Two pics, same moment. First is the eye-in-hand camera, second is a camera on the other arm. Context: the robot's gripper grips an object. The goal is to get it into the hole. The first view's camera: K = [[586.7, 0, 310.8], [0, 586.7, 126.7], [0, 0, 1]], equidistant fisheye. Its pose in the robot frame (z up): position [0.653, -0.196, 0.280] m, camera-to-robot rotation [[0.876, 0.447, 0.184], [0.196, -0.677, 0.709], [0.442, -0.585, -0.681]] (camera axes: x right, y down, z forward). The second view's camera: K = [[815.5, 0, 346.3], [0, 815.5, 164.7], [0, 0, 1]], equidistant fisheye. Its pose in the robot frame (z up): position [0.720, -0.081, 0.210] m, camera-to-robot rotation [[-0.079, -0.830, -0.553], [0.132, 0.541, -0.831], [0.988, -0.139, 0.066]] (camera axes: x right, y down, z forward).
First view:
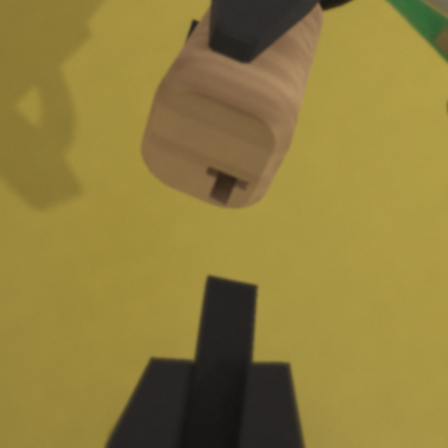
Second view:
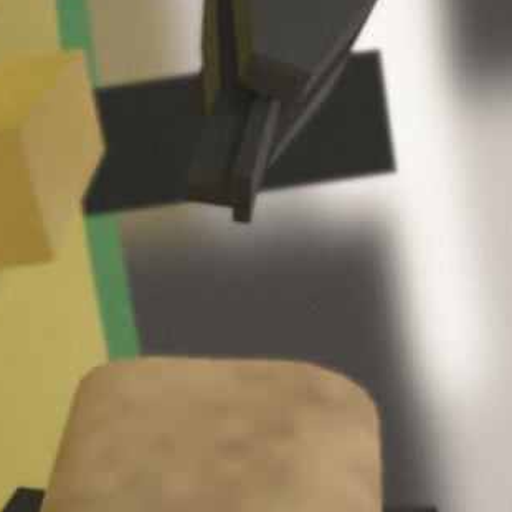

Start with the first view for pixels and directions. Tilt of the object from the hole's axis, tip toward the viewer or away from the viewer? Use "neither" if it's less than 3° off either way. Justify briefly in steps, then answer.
Tip at (227, 294)
20 mm back along its center line: (215, 411)
If it were straight, that would be at (194, 411)
The difference has a component of 4.7 px toward the viewer
At about 2.92 px/mm, that's 4.7 / 2.92 = 1.6 mm
Its tail end leans asin(1.6 / 20) = 5° that way, so its tip points away from the viewer
So: Away
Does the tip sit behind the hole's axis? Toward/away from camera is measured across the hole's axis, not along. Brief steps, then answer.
The first view: tip at (227, 294), hole at (222, 188)
The second view: tip at (217, 197), hole at (156, 394)
Let g be the gap along the axis, d the offset away from the first view's camera, and s the offset to the right in the first view
s ≈ 6.2 mm
In the first view it looks 14.7 mm out along the axis: 0.72 g + 0.7 d - 0.03 s = 14.7
In the second view it looks 1.7 mm across the axis (right is positive): -0.98 d - 0.2 s = 1.7
Solving: g = 23.6 mm, d = -3.0 mm
So: No
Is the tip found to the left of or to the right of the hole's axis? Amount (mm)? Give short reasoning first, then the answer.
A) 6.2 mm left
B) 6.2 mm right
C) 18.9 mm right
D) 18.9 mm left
Tip at (227, 294), hole at (222, 188)
Gap along the axis ≈ 23.7 mm
Pushed straight in, it lands at (259, 188)
Its miss has a component of 34.7 px to the right
Scale that way ≈ 5.58 px/mm
Offset = 34.7 / 5.58 = 6.2 mm
So: B
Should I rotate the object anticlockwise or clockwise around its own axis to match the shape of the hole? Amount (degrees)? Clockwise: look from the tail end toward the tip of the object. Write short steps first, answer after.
Across its tip, its midline runs from (203, 289) to (252, 298)
Matched to the hole, that would run from (204, 287) to (251, 300)
So it's rolled about 6° anticlockwise
So: Clockwise, 6°
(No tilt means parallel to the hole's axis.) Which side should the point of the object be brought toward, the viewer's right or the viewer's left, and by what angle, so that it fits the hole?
The viewer's right, 7°
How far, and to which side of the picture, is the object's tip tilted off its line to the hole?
7° to the left
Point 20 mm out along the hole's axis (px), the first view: (192, 273)
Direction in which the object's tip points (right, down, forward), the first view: [-0.01, -0.57, 0.82]
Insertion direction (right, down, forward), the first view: [0.14, -0.59, 0.79]
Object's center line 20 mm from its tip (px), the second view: (250, 93)
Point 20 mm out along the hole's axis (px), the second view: (187, 258)
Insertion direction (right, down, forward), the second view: [0.00, 0.55, -0.83]
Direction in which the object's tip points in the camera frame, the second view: [-0.09, 0.65, -0.76]
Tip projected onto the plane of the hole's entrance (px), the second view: (185, 353)
